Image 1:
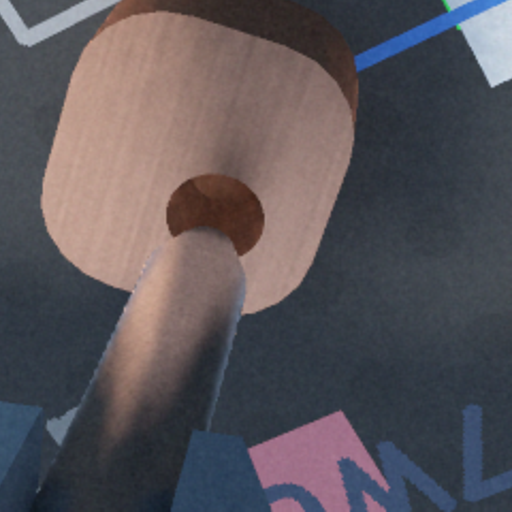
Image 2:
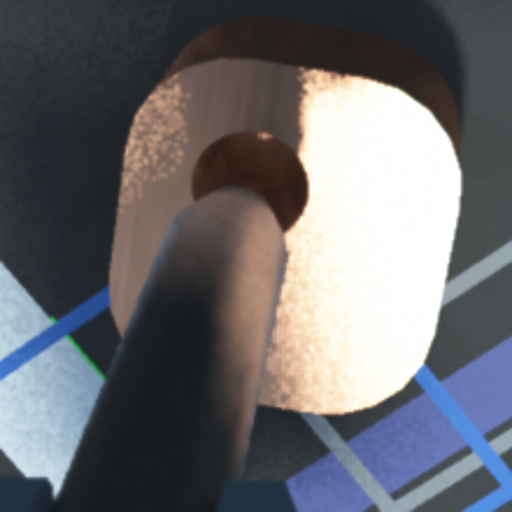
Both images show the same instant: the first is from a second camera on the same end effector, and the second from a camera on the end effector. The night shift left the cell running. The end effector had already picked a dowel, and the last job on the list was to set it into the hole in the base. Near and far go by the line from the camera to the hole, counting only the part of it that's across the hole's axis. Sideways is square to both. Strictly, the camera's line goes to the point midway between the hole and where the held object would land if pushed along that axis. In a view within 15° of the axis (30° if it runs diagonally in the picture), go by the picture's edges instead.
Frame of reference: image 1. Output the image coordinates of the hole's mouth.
x=215, y=218
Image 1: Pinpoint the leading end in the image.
x=205, y=253
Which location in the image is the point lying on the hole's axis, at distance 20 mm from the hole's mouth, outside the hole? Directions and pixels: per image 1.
x=182, y=325
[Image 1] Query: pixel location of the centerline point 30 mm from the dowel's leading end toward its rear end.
x=139, y=433
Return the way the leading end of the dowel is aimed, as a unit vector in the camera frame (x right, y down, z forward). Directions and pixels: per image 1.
[0.04, -0.25, 0.97]
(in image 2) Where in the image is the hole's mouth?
x=250, y=187
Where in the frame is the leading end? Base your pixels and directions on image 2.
x=236, y=218
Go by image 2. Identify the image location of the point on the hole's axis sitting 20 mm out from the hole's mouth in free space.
x=209, y=288
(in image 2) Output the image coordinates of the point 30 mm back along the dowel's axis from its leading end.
x=168, y=435
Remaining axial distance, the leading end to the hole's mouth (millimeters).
7.2 mm
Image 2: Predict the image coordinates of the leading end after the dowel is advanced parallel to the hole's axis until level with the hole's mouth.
x=249, y=186
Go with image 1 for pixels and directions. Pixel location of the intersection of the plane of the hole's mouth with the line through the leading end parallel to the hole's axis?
x=215, y=219
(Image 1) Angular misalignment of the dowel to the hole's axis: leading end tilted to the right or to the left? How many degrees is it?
right, 1.7°
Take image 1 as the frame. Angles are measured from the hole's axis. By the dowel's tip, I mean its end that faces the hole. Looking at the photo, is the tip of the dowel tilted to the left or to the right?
To the right.
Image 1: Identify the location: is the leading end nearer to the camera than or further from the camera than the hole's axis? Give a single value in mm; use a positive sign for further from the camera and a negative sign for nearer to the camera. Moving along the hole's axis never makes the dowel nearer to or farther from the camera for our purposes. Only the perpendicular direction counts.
0.1
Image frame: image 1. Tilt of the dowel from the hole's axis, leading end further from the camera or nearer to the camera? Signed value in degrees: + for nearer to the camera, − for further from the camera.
-3.6
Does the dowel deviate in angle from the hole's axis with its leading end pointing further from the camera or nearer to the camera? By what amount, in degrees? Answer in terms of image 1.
further, 3.6°
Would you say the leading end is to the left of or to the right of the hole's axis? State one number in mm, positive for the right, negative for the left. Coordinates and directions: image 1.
0.1
